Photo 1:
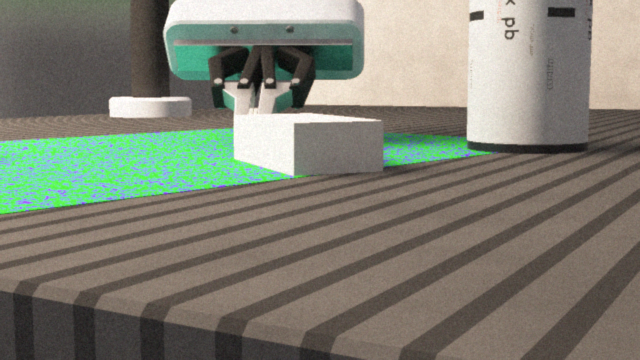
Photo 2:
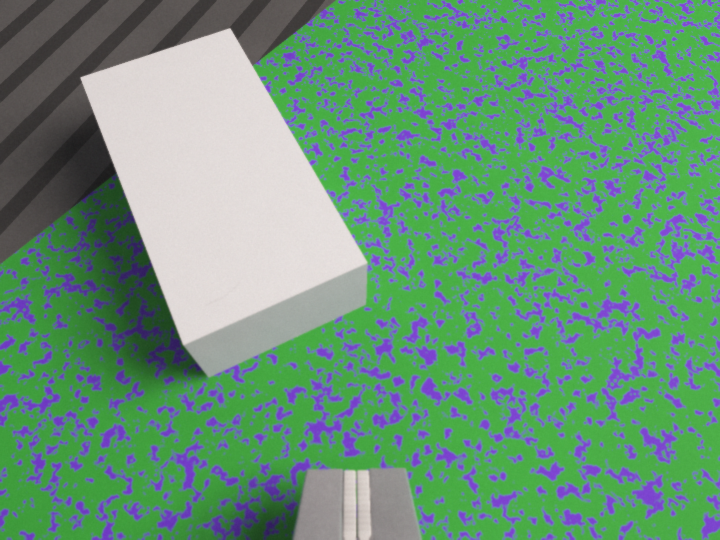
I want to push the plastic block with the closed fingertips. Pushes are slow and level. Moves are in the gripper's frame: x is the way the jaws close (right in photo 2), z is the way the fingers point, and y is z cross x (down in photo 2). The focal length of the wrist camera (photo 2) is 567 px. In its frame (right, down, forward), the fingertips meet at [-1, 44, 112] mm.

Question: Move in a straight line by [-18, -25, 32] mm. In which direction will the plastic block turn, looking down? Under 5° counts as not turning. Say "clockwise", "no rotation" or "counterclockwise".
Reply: no rotation
